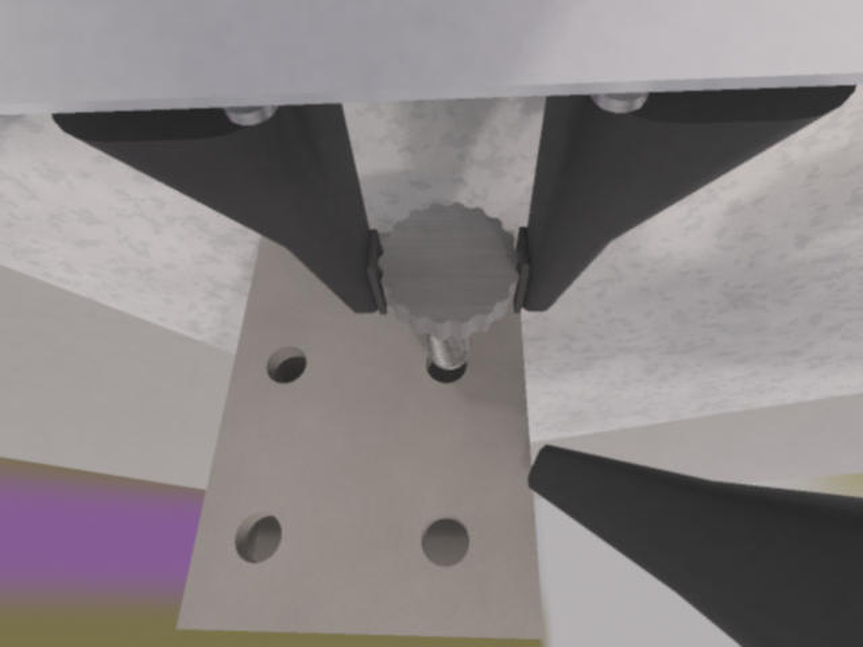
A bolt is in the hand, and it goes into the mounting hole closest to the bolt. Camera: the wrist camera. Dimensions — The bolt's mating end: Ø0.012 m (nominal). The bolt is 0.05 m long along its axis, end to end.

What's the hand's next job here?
Tilt the bolt's tail end 2.9 deg to the far side, pivoting on its tip. Shift the bolt 1.0 mm left and 1.6 mm to the near side. Then push it straight in.
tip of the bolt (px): (449, 350)
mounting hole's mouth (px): (446, 363)
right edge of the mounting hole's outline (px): (466, 362)
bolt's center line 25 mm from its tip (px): (449, 313)
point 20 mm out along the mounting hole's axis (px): (444, 334)
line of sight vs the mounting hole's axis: 22.9 deg
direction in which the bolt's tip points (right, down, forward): [0.03, 0.42, 0.91]
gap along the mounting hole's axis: 5.9 mm
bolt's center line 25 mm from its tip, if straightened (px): (446, 309)
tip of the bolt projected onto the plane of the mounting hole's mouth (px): (449, 358)
